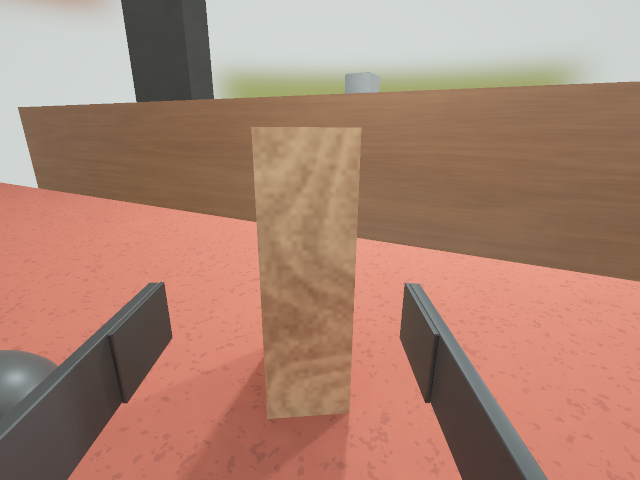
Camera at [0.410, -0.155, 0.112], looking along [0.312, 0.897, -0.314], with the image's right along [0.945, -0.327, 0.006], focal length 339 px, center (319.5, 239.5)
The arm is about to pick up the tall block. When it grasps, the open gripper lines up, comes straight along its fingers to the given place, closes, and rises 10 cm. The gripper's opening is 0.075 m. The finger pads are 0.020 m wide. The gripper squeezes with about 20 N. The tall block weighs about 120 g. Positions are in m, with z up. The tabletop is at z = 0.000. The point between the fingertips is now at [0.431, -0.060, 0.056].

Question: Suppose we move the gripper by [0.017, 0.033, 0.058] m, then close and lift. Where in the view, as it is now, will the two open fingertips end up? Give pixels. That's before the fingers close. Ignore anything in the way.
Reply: [203, 122] and [405, 123]

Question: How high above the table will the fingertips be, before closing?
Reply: 0.114 m

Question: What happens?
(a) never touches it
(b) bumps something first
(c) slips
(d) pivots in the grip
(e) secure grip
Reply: e

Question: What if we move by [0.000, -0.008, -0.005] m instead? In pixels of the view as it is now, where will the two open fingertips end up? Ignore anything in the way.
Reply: [169, 338] and [413, 338]

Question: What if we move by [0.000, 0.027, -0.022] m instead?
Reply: [180, 324] and [361, 324]
